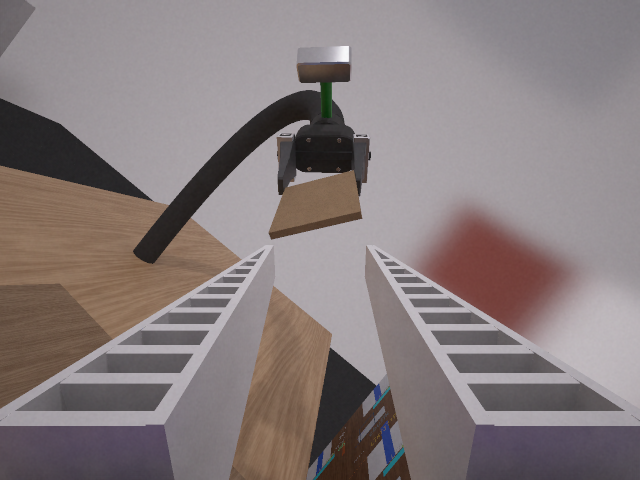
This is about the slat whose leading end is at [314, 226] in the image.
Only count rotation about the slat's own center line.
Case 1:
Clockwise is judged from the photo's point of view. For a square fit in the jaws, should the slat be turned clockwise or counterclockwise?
clockwise
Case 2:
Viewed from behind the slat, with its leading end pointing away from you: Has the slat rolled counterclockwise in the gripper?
no
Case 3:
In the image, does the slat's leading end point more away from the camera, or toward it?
toward
